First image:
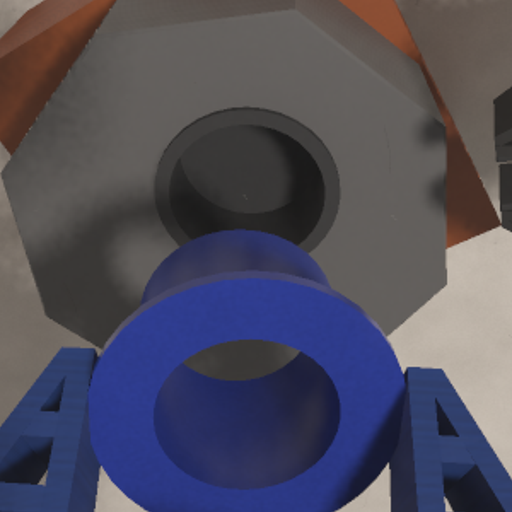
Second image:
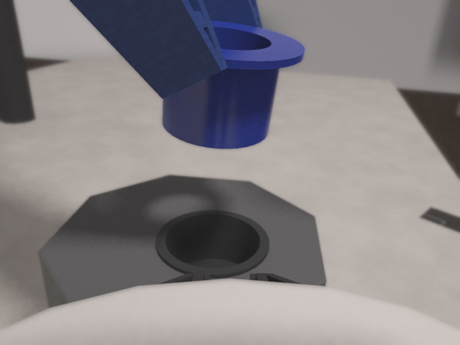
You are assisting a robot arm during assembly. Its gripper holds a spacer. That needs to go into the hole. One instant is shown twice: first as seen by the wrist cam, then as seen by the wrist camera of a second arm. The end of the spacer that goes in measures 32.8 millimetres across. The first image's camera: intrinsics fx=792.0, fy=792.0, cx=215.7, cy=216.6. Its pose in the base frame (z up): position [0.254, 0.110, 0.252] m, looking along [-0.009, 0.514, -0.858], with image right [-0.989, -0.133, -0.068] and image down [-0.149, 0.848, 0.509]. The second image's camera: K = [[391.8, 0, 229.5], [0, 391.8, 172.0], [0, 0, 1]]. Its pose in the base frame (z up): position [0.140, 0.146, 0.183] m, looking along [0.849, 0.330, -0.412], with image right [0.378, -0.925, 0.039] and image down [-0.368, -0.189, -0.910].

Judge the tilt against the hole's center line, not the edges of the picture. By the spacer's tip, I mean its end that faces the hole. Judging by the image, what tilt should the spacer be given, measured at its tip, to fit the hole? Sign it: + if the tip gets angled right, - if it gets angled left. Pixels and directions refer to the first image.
5.2°
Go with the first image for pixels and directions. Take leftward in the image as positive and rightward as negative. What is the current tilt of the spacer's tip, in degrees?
5.2°
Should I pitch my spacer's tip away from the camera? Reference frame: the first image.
No.
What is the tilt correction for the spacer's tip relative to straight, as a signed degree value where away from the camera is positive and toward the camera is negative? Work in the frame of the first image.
-6.0°
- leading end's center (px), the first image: [237, 317]
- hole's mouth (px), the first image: [246, 196]
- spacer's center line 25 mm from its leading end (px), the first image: [246, 413]
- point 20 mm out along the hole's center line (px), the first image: [242, 247]
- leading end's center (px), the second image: [215, 123]
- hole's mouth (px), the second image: [212, 238]
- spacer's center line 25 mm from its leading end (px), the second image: [224, 40]
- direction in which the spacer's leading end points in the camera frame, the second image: [-0.11, 0.85, 0.51]
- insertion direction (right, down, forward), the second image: [-0.04, 0.91, 0.41]
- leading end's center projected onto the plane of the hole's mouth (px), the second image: [212, 238]
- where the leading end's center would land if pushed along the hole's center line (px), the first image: [246, 196]
